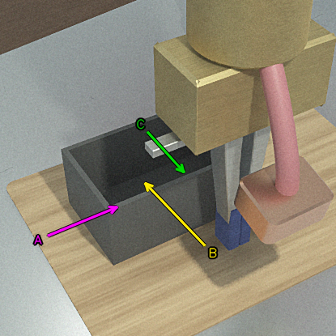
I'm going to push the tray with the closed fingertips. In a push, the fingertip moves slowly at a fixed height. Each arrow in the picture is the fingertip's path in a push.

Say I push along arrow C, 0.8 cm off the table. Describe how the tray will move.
It slides, and turns clockwise by about 20° (seen from above).
